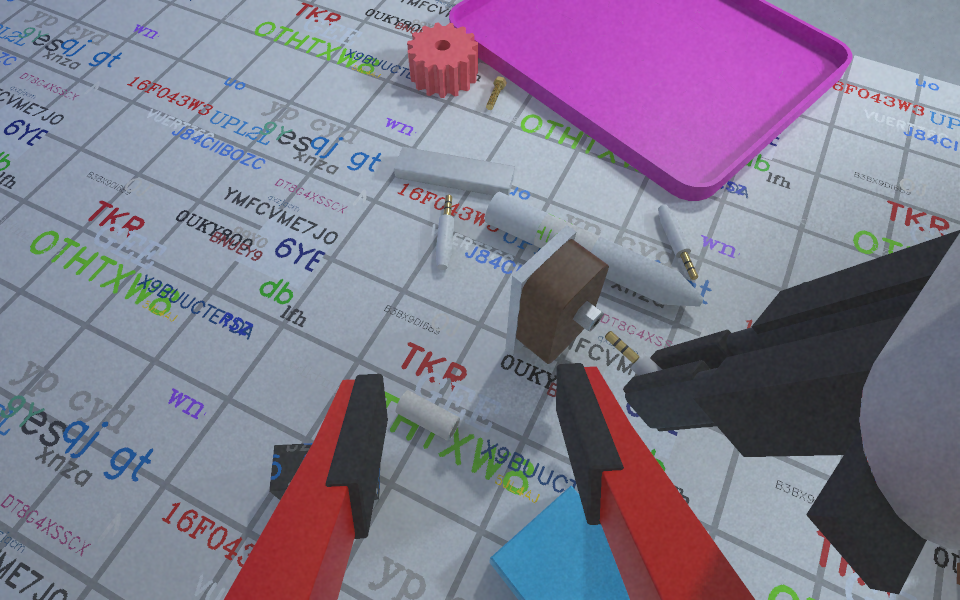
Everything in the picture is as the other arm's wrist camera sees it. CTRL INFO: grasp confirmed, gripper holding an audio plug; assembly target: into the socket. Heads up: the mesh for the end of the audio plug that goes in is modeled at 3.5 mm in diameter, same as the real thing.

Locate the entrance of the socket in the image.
(596, 322)
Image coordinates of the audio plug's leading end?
(607, 333)
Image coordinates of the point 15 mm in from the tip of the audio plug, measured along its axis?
(639, 362)
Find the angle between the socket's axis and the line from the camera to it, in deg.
79.7°
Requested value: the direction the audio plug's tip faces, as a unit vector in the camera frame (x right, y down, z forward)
[-0.70, -0.67, 0.27]
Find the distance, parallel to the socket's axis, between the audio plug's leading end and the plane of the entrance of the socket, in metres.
0.0063 m
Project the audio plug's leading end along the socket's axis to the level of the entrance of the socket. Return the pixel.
(593, 322)
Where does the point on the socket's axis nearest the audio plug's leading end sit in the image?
(610, 332)
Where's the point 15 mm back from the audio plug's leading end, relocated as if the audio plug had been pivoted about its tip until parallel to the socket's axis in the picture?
(641, 359)
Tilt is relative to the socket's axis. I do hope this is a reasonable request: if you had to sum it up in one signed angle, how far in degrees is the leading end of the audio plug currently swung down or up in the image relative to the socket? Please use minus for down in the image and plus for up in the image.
+4.7°
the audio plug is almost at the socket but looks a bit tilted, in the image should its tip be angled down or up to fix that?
its tip should be angled down.
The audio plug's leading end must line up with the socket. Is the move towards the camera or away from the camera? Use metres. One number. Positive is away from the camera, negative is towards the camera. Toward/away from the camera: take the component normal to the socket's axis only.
+0.0043
